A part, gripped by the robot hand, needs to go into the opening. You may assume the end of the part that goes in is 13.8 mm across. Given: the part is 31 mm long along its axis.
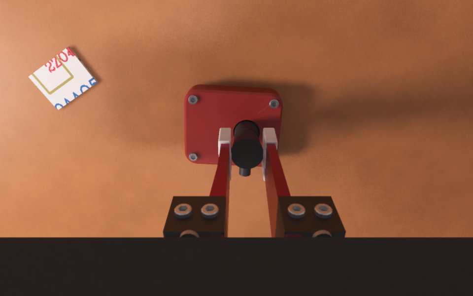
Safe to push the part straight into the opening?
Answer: Yes. It's lined up and straight, so slide it straight in.
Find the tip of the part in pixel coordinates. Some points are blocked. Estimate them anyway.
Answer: (246, 132)
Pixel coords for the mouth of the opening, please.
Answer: (246, 132)
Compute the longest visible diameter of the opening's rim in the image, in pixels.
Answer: 27 px
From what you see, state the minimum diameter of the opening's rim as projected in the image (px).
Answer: 25 px
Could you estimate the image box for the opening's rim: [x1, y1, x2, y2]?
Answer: [233, 119, 259, 144]
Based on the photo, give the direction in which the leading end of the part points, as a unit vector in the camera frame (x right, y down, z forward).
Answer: [0.01, -0.39, 0.92]
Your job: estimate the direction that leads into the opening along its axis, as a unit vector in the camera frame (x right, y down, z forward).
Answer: [0.00, -0.39, 0.92]
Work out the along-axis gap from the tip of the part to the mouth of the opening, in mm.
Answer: 0.2 mm
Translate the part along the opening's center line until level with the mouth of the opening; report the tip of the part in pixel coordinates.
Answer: (246, 132)
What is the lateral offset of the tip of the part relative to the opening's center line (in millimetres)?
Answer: 0.4 mm
